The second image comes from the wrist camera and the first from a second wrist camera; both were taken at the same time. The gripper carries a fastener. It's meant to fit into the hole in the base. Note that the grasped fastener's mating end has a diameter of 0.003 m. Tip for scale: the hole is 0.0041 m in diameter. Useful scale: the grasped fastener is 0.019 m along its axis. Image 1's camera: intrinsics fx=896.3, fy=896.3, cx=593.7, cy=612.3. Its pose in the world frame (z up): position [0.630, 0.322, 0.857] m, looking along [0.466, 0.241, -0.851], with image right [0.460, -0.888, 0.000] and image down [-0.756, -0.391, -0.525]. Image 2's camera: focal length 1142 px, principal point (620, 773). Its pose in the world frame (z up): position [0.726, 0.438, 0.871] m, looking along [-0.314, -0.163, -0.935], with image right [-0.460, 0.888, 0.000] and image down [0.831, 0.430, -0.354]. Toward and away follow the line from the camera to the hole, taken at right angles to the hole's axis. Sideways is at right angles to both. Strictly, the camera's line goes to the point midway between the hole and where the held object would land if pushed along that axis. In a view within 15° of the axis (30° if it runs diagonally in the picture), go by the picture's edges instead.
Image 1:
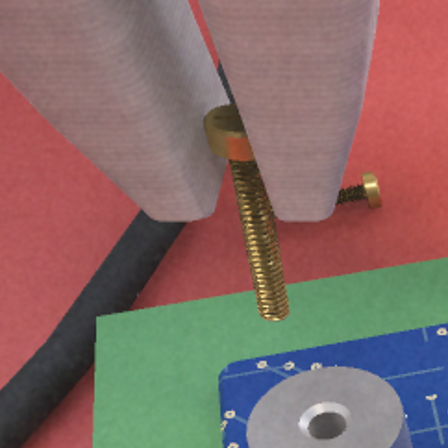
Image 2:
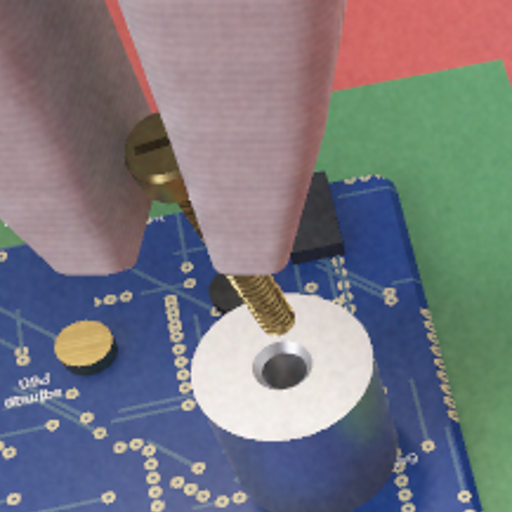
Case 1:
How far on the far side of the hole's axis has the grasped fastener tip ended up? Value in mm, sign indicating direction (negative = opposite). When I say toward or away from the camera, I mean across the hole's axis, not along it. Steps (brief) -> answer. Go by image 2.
Image 2: tip at (278, 321), hole at (282, 365)
Image 1: tip at (274, 313), hole at (325, 421)
Let g be the gap along the axis, d the offset away from image 2's camera, and s the offset to the right in image 2
s ≈ 1.1 mm
In image 2 it looks 3.2 mm out along the axis: 0.68 g + 0.73 d - 0.01 s = 3.2
In image 1 it looks 11.2 mm out along the axis: 0.72 g - 0.69 d = 11.2
Solving: g = 10.4 mm, d = -5.3 mm
Answer: -5.3
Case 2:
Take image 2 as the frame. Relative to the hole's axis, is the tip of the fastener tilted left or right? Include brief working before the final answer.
Tip at (278, 321)
10 mm back along its center line: (222, 234)
If it were straight, that would be at (240, 221)
The difference has a component of 21.4 px left
At about 14.01 px/mm, that's 21.4 / 14.01 = 1.5 mm
Its back end leans asin(1.5 / 10) = 9° that way, so its tip points right
Answer: right
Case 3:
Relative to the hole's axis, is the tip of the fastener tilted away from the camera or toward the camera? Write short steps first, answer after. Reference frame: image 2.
Tip at (278, 321)
10 mm back along its center line: (222, 234)
If it were straight, that would be at (240, 221)
The difference has a component of 5.8 px toward the camera
At about 10.49 px/mm, that's 5.8 / 10.49 = 0.6 mm
Its back end leans asin(0.6 / 10) = 3° that way, so its tip points away from the camera
Answer: away
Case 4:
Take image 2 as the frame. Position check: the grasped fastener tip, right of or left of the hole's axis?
right
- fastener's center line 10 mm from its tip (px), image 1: (257, 216)
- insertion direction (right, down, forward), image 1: [0.00, 0.52, 0.85]
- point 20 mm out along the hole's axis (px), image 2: (207, 179)
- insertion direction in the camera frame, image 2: [0.00, 0.35, 0.94]
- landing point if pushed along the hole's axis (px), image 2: (311, 406)
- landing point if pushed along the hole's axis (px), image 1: (303, 390)
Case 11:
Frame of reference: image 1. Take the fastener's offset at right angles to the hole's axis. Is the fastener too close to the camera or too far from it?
Too far
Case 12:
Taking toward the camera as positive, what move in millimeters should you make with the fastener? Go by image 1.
5.3 mm
